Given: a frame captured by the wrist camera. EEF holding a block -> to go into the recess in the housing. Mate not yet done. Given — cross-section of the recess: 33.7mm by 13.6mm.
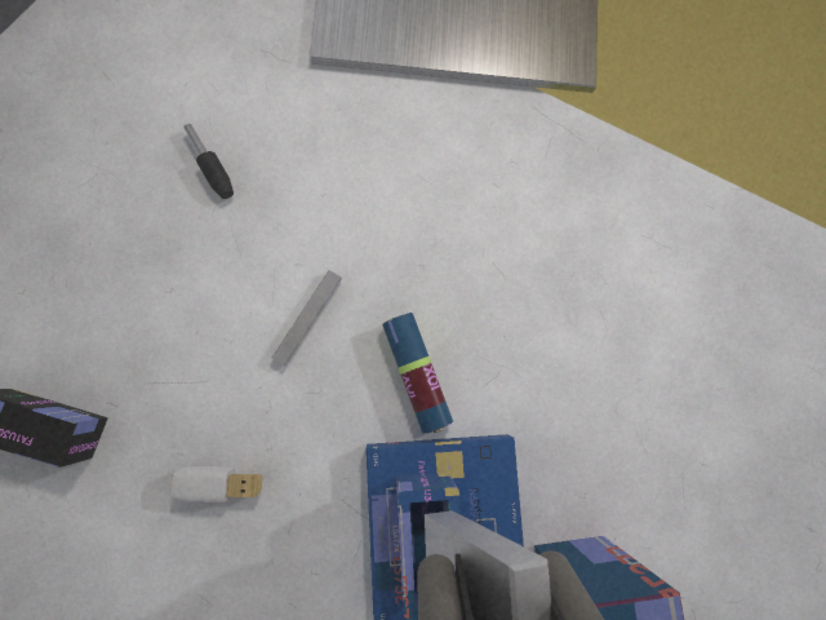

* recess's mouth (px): (432, 552)
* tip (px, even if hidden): (439, 561)
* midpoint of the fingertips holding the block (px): (494, 592)
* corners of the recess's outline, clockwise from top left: (409, 502), (448, 499), (455, 602), (415, 606)
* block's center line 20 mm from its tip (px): (466, 584)
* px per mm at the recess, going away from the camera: 3.1
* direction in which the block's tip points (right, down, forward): [-0.32, 0.20, 0.93]
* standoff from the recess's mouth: 12.5 mm
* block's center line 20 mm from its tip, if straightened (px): (448, 591)
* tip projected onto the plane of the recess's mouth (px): (435, 547)

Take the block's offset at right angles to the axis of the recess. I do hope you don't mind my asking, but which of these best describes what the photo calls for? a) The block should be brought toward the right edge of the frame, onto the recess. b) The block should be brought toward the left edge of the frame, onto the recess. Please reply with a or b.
b

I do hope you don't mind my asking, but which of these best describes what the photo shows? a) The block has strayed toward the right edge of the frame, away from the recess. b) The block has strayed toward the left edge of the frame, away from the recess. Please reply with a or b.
a

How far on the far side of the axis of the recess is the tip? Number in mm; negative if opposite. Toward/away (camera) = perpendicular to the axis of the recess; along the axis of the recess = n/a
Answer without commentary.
-1.2

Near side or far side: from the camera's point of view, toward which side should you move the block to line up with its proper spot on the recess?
Far side

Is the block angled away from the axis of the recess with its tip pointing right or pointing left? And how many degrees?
16 degrees left

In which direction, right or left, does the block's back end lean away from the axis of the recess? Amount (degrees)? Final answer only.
16 degrees right
